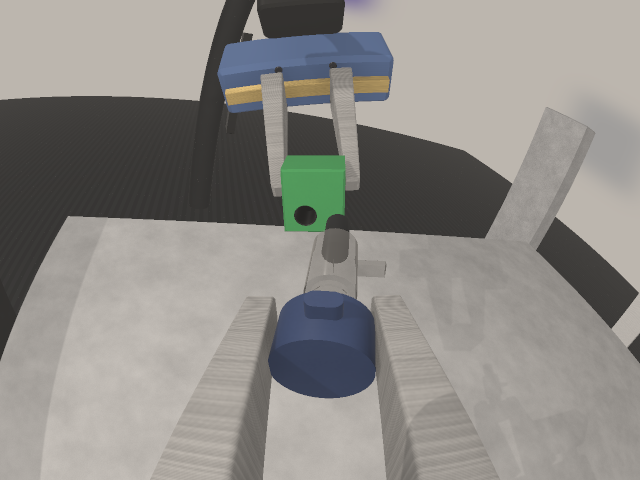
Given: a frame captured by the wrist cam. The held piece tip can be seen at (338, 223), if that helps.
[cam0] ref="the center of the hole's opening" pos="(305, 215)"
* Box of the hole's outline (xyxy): [295, 206, 315, 224]
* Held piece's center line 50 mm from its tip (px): (325, 335)
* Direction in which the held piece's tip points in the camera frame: [0.10, -0.56, 0.82]
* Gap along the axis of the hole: 30.2 mm
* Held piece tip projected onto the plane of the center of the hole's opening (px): (338, 190)

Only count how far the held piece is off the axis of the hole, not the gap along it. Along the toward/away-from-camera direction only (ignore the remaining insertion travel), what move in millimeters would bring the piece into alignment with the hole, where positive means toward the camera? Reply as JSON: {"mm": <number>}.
{"mm": -14.3}

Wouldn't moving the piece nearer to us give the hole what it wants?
No

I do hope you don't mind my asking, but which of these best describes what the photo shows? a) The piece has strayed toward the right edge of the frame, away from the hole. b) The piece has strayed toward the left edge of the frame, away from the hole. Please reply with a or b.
a

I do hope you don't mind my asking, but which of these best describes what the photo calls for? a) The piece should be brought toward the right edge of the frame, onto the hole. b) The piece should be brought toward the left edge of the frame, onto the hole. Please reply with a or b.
b

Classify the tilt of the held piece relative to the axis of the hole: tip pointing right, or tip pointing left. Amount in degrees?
Right, 3°

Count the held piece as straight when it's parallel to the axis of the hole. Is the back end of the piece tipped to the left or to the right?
left

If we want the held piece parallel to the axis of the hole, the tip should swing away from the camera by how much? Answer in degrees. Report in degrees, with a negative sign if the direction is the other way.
3

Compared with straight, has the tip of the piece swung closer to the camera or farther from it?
closer
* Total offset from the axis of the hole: 19.5 mm
